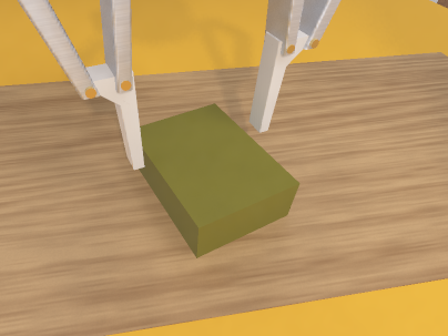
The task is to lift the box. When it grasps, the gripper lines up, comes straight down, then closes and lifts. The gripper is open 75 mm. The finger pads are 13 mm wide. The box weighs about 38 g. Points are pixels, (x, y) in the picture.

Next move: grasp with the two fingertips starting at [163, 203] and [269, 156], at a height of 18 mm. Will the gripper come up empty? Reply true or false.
false
